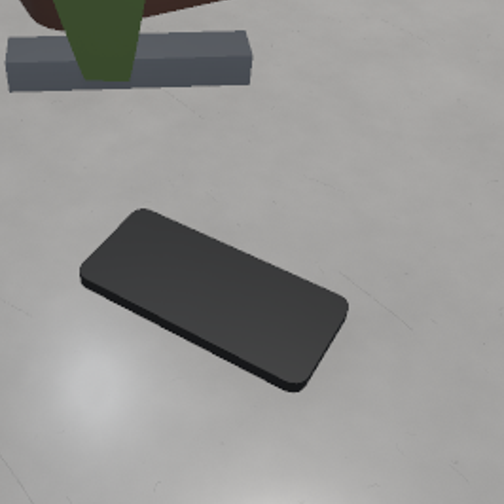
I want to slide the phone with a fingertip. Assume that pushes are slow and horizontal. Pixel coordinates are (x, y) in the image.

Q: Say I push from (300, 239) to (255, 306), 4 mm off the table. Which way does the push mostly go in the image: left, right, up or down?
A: down

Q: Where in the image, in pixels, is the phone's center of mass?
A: (210, 291)

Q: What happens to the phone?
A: It slides, and turns clockwise by about 25° (seen from above).
